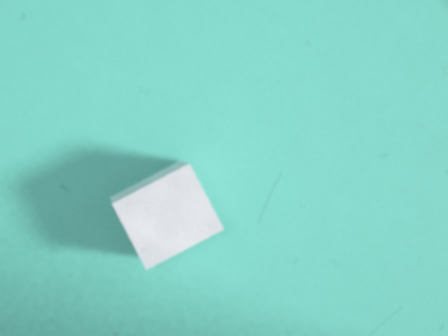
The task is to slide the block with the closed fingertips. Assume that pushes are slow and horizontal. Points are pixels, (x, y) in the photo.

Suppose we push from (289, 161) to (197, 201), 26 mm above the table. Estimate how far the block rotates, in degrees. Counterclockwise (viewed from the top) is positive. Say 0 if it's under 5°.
0
